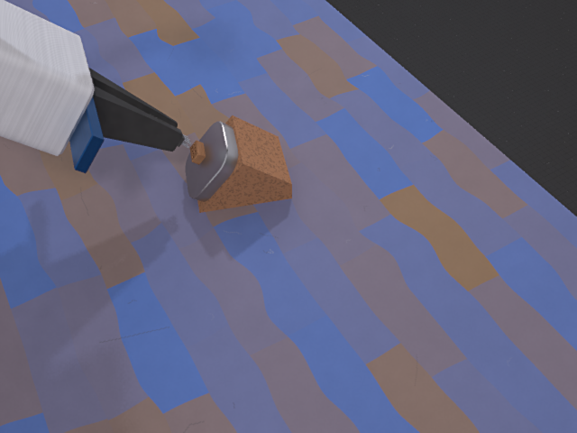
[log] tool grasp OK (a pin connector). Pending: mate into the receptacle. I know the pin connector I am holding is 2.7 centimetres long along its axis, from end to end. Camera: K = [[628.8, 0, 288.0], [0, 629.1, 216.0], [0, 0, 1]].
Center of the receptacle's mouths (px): (193, 150)
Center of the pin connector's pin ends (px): (188, 142)
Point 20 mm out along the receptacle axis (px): (164, 138)
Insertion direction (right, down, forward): [0.77, 0.29, 0.57]
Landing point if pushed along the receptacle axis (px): (197, 146)
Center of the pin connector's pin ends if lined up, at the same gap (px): (184, 147)
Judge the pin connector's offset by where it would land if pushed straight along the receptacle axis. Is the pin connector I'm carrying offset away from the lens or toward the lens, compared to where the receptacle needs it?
It's offset toward the lens.
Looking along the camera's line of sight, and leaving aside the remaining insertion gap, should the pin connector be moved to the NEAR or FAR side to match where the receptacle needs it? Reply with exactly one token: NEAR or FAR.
FAR
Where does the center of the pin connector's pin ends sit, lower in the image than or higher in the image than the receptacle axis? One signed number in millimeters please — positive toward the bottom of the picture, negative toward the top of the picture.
-3
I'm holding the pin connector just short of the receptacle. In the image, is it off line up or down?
up
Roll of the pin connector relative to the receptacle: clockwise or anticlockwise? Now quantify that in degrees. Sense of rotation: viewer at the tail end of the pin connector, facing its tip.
Can't tell exactly from this view: somewhere between 6° anticlockwise and 39° anticlockwise. A closer look or another angle would help.
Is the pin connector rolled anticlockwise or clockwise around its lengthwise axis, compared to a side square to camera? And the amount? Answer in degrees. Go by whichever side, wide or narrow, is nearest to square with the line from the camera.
Can't tell exactly from this view: somewhere between 48° clockwise and 15° clockwise. A closer look or another angle would help.
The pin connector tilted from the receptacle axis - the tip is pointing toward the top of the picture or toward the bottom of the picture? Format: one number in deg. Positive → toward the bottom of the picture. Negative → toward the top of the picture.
4
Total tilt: 4°
